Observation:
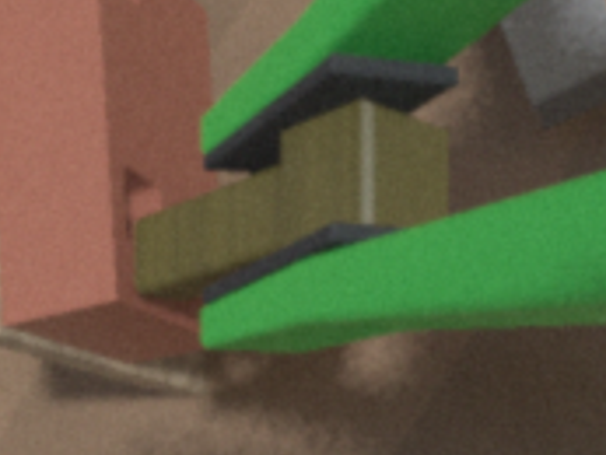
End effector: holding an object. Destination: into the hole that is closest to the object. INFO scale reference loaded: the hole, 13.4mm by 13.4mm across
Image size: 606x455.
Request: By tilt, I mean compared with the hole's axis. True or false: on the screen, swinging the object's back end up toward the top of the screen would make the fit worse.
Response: True

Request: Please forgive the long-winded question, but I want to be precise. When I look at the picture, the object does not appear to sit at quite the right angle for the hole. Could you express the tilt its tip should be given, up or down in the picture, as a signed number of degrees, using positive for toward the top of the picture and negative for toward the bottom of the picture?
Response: +3°

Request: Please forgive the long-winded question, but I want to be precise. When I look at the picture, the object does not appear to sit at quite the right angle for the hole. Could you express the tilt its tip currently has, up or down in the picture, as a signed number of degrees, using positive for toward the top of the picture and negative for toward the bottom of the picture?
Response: -3°

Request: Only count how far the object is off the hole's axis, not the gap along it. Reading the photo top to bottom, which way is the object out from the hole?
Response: Toward the bottom

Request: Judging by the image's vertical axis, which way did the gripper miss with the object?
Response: Down

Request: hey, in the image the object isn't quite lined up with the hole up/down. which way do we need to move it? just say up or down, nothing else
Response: up

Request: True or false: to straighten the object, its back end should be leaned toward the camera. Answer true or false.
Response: false

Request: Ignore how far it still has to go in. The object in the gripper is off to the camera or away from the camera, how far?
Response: To the camera, 6.1 mm.

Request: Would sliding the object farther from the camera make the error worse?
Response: No

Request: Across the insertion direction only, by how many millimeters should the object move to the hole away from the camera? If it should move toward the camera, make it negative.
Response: +6.1 mm
